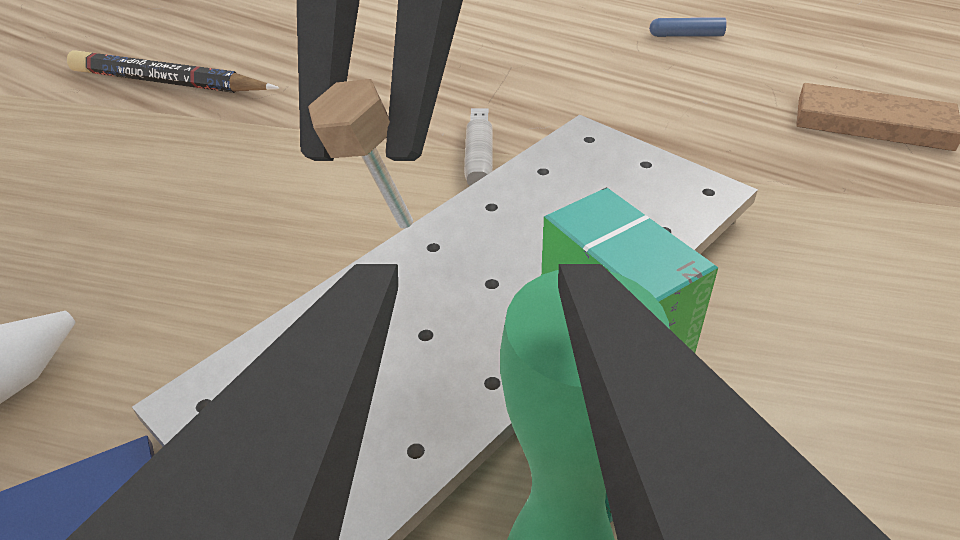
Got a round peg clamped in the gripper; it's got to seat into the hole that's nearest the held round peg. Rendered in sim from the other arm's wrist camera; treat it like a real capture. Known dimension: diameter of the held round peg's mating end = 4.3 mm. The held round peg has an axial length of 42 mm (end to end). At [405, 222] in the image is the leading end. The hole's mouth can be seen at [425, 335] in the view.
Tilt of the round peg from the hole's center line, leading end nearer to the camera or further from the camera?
Further
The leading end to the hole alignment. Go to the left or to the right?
Right
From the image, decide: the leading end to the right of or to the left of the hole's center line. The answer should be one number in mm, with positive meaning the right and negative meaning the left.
-1.8
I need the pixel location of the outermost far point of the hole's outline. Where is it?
[425, 329]
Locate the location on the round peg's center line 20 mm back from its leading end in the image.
[377, 169]
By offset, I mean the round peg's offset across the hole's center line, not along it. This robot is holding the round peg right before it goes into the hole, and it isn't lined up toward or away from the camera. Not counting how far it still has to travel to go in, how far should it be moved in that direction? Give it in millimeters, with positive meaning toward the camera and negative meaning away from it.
+3.8 mm
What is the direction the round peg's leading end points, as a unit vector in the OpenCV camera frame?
[0.28, 0.62, 0.73]
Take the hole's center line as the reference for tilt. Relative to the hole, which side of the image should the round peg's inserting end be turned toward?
Left
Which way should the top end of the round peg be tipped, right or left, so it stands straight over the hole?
It should be tipped right.
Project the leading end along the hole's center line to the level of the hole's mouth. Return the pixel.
[419, 327]
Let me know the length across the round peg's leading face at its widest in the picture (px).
16
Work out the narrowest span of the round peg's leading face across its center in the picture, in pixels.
10
